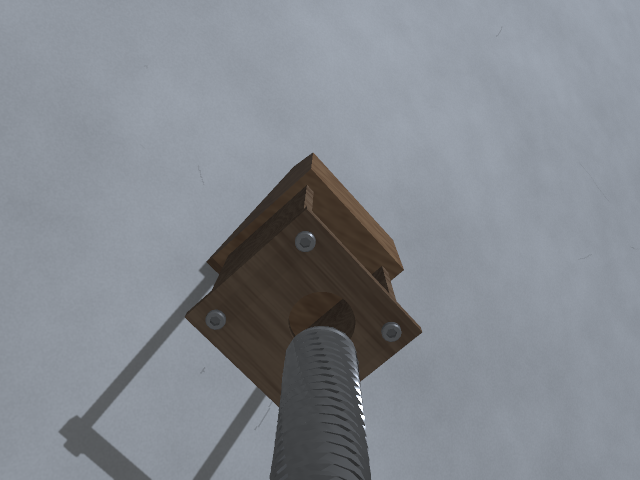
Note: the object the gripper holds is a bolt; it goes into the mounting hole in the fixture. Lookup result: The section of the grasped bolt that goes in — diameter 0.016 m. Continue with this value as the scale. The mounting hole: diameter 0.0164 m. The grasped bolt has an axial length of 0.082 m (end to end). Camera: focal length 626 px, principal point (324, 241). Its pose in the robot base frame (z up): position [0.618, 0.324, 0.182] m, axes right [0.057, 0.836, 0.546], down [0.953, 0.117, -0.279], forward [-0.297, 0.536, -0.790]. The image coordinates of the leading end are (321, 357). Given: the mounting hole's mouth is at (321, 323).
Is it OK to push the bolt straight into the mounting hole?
Yes. It's lined up and straight, so slide it straight in.
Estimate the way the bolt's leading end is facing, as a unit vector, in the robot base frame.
[-0.56, 0.48, -0.68]
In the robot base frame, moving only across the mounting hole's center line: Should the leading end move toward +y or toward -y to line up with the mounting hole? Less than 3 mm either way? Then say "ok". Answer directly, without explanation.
ok
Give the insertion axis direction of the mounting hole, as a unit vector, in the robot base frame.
[-0.56, 0.48, -0.68]
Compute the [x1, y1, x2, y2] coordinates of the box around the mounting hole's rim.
[288, 291, 355, 353]
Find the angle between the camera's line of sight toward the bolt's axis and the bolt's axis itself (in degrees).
27°
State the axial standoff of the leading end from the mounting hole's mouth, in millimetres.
18 mm
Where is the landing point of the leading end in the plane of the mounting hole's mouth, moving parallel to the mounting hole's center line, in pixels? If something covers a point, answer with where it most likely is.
(321, 323)
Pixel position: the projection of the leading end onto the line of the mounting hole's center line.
(321, 357)
